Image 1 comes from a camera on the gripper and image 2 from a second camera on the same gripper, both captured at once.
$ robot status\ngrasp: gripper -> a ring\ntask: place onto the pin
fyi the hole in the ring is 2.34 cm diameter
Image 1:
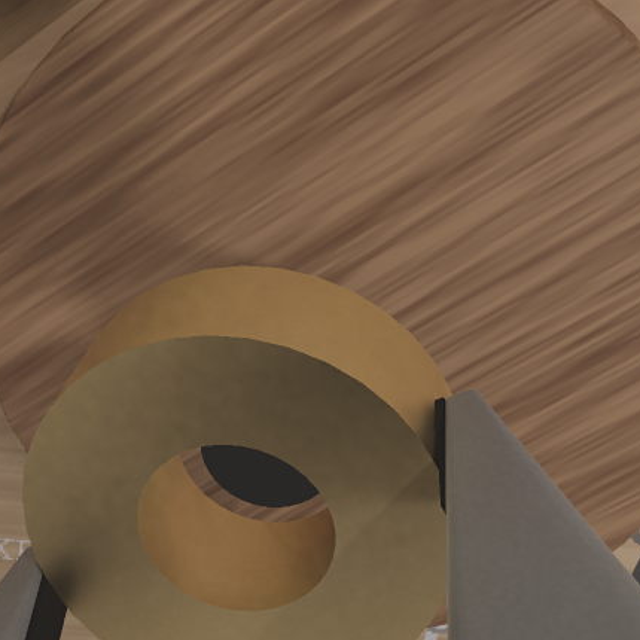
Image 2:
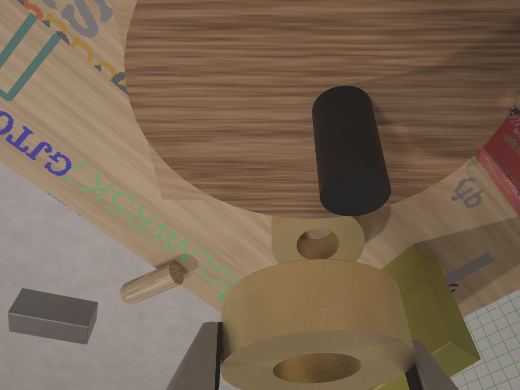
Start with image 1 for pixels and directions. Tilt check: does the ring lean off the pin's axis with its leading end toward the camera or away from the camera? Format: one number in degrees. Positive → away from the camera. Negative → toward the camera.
-2
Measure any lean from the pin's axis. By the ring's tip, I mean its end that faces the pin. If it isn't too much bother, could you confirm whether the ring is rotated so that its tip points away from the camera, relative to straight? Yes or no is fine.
No
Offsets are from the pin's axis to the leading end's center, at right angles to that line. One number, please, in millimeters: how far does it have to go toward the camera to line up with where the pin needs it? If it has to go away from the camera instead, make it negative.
-19.7 mm
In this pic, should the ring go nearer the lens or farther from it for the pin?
Farther
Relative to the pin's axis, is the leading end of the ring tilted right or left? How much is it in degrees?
right, 2°
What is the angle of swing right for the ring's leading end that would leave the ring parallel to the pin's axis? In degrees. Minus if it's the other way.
-2
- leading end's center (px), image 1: [266, 446]
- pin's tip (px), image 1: [269, 448]
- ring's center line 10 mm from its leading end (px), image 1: [250, 490]
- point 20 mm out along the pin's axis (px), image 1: [249, 521]
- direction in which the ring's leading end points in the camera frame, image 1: [0.12, -0.46, 0.88]
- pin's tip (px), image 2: [355, 194]
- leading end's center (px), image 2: [309, 304]
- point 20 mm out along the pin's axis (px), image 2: [363, 248]
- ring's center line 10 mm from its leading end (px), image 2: [313, 338]
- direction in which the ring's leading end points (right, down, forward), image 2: [-0.03, -0.77, 0.64]
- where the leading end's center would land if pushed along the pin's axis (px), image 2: [304, 219]
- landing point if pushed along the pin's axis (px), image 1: [296, 339]
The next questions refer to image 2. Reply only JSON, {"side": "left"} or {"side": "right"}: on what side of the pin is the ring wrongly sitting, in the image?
{"side": "left"}
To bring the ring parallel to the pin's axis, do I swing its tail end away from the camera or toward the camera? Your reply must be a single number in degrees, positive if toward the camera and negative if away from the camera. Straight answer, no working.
1
